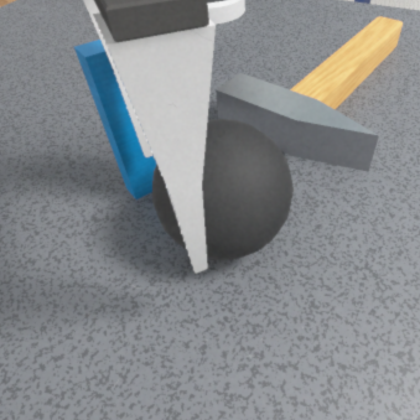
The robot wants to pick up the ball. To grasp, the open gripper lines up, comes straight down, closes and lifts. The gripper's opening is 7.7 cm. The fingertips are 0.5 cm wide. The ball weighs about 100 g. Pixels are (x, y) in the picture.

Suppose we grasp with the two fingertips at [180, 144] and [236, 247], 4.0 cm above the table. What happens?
It's held firmly, and lifts cleanly.
